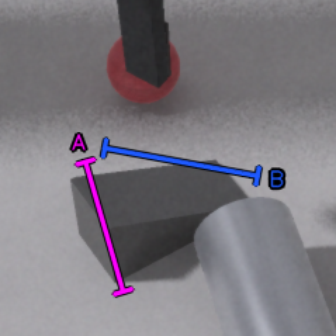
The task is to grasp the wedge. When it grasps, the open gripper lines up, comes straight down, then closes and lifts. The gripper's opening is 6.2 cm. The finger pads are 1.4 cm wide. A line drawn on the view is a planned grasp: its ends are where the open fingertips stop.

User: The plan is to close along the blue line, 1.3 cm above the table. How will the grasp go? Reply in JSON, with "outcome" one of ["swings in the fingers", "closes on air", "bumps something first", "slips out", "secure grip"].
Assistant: {"outcome": "slips out"}
